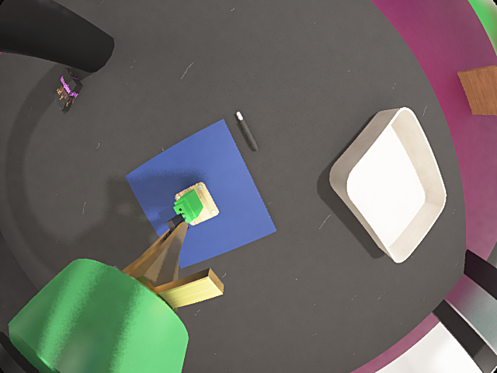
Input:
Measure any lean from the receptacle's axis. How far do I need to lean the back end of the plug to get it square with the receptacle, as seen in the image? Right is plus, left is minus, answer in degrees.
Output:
6°
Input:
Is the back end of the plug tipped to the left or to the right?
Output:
left
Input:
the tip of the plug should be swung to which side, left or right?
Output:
left
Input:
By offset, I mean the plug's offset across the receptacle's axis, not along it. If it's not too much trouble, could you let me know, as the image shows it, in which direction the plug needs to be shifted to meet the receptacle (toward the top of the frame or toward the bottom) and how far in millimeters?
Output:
Toward the top of the frame, 4 mm
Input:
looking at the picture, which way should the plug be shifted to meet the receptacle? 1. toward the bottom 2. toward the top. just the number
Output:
2
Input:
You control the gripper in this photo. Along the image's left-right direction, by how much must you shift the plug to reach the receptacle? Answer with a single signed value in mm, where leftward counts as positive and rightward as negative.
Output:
+4 mm
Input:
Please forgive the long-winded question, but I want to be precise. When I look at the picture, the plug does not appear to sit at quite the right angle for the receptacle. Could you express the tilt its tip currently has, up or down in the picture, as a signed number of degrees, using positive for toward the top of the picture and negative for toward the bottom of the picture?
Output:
-4°
